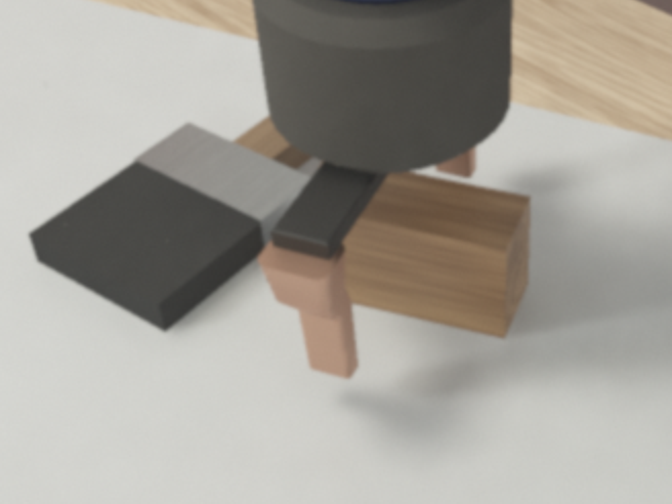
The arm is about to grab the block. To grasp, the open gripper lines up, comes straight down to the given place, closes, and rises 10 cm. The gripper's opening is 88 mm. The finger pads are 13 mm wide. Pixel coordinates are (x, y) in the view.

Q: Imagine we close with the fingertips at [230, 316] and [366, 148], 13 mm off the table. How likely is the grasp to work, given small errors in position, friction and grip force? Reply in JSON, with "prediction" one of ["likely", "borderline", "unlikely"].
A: {"prediction": "borderline"}
